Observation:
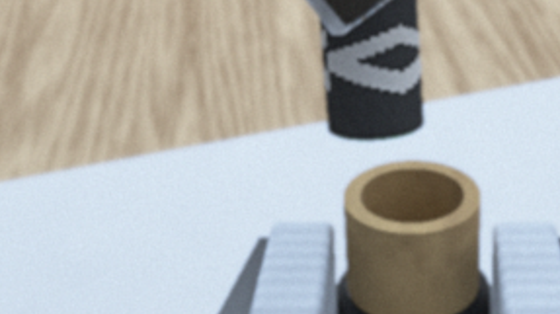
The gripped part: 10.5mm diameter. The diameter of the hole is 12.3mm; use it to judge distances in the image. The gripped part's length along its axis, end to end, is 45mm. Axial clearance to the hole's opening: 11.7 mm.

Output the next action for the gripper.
Swing the gripped part's rear end 2° to the right and 14° toward the viewer, pivoting on its tip. Shift the gripped part 3.9 mm to the right and 5.3 mm away from the viewer. Then guide it straight in.
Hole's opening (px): (412, 194)
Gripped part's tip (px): (376, 129)
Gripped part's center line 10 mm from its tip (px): (370, 38)
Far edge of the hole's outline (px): (410, 168)
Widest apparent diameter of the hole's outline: 104 px
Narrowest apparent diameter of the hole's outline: 55 px
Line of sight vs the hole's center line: 58°
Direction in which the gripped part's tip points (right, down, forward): [0.06, 0.98, 0.21]
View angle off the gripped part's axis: 75°
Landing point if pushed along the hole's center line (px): (378, 220)
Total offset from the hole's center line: 6.6 mm
